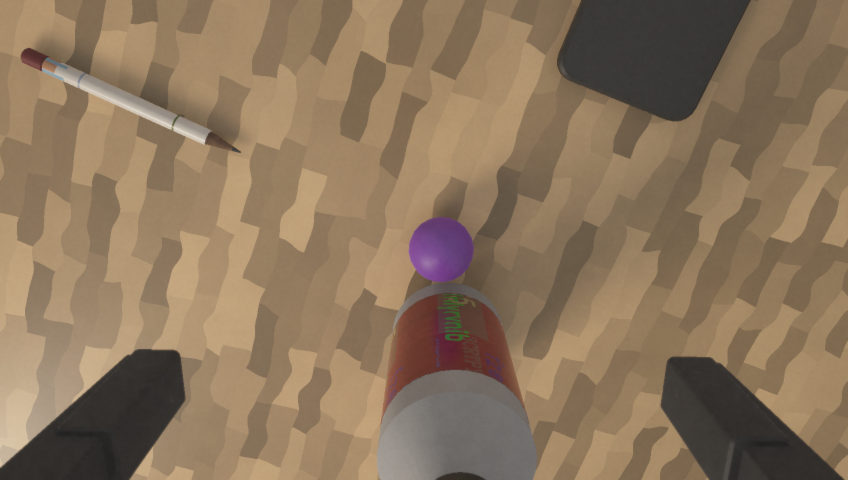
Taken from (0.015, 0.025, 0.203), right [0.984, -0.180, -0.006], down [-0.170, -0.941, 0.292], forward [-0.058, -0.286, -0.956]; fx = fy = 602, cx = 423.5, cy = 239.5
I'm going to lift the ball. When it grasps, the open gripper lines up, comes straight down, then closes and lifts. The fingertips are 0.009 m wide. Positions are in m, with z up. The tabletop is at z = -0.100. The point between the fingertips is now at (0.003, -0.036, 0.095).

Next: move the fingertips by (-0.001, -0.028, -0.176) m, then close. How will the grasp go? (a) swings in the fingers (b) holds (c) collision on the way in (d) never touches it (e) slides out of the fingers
b

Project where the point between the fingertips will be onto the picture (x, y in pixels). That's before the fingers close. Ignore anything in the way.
(433, 247)
